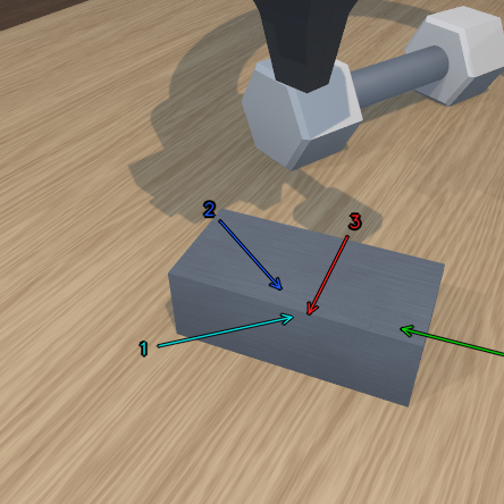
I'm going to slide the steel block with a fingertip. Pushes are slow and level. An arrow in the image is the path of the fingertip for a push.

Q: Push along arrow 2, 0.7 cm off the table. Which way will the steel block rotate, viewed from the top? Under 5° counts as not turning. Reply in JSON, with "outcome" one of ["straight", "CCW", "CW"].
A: {"outcome": "CCW"}
